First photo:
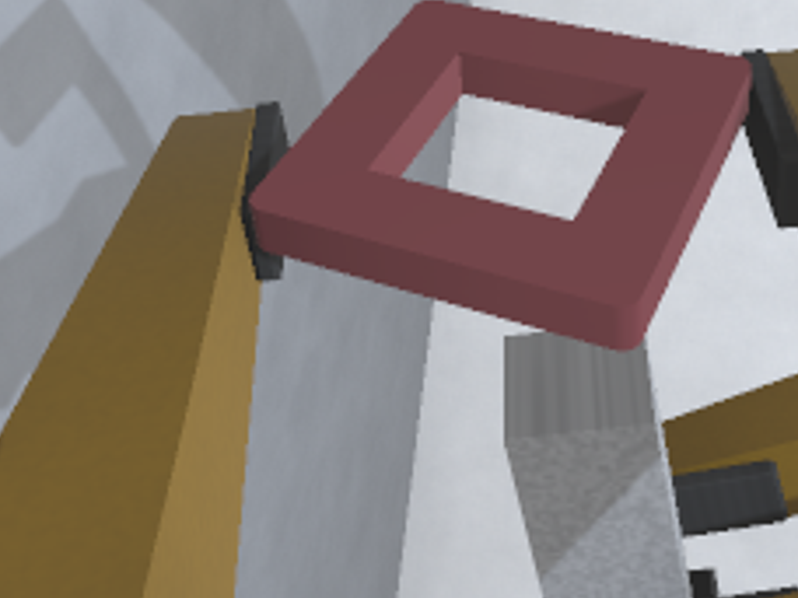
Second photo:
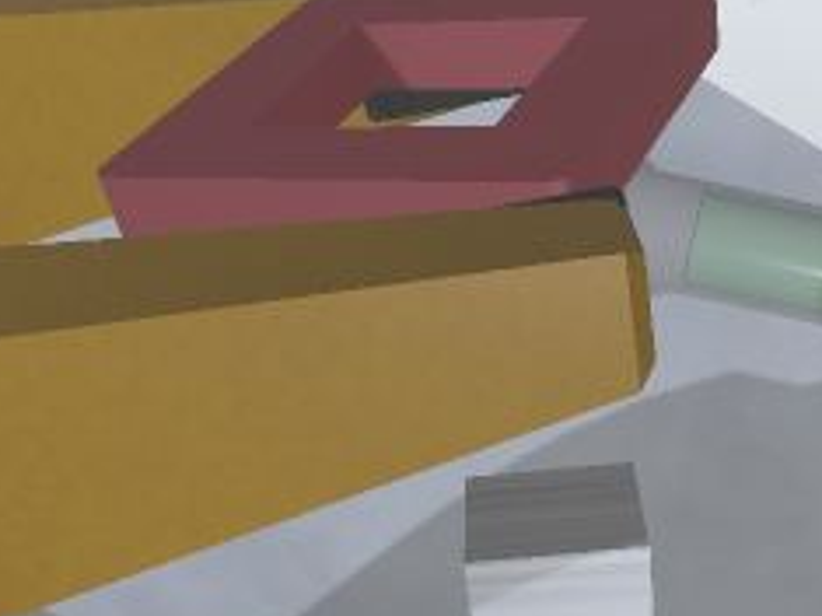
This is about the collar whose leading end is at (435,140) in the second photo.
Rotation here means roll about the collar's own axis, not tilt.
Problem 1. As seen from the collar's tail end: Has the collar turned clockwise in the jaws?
Yes
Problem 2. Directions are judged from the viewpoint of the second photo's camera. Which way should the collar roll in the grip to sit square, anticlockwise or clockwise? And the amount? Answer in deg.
Anticlockwise, 26.8 degrees
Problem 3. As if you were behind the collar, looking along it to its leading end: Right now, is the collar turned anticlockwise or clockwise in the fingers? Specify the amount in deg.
Clockwise, 26.8 degrees
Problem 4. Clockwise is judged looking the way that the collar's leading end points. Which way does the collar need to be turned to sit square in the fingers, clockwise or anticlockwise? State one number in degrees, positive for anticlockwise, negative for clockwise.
26.8
